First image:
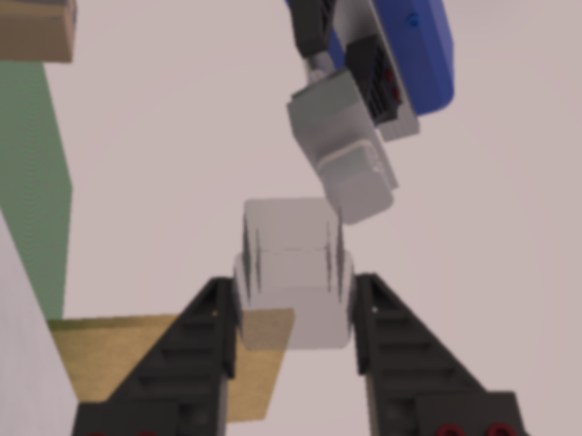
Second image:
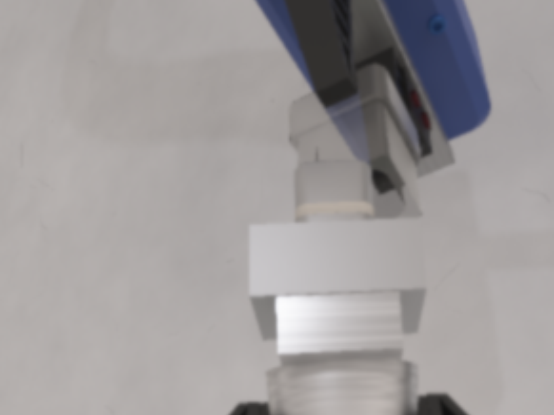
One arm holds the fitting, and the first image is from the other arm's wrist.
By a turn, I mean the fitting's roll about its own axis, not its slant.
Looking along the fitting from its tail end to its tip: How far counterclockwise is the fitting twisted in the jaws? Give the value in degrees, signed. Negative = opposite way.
0
